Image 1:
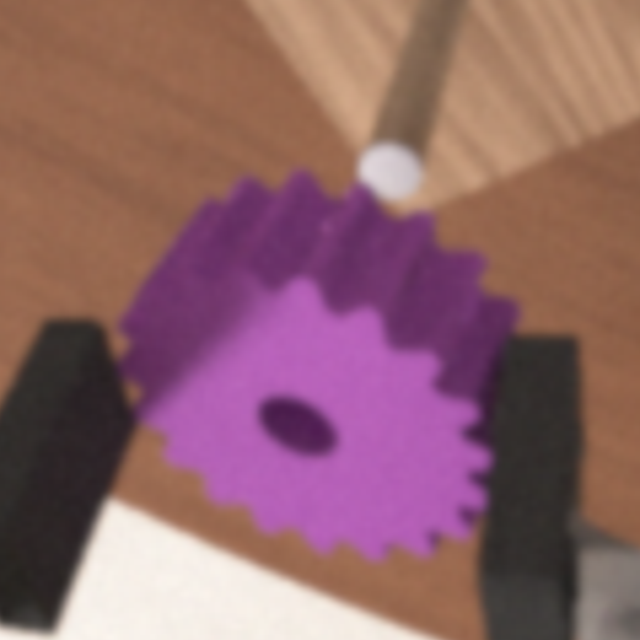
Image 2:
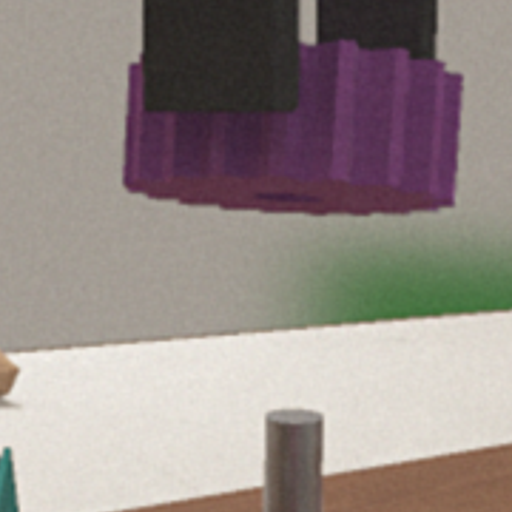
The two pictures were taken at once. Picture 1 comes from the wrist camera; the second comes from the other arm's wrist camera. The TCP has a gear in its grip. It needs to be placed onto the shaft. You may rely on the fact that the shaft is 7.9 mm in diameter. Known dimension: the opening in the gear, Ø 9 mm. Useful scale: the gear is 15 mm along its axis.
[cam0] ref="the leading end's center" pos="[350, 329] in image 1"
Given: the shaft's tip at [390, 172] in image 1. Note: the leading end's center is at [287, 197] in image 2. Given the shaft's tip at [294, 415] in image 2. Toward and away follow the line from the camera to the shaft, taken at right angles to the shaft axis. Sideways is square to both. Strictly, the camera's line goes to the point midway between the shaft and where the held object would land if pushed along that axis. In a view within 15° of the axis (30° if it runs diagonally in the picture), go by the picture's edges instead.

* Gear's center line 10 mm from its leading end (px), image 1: [315, 392]
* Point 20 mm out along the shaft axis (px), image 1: [360, 271]
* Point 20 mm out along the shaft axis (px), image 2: [297, 263]
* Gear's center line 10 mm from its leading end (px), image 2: [292, 117]
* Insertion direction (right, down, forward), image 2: [0.00, 0.97, 0.24]
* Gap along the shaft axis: 28.2 mm
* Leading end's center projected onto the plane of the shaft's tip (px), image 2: [283, 414]
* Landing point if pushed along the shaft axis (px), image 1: [393, 182]

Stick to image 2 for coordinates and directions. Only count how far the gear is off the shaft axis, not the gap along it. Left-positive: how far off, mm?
1.5 mm

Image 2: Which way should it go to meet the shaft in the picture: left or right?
Right

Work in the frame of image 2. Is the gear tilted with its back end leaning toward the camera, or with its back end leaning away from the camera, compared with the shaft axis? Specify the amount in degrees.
10.7° away

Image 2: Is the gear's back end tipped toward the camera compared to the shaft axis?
No

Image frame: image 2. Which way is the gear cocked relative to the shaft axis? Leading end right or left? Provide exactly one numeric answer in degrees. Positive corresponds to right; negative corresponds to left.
-2.5

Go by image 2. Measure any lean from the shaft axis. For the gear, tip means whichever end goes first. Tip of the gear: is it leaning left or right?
Left.

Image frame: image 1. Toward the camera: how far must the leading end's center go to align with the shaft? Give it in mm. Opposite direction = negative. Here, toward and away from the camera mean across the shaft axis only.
+1.4

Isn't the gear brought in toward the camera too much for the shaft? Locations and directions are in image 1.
No
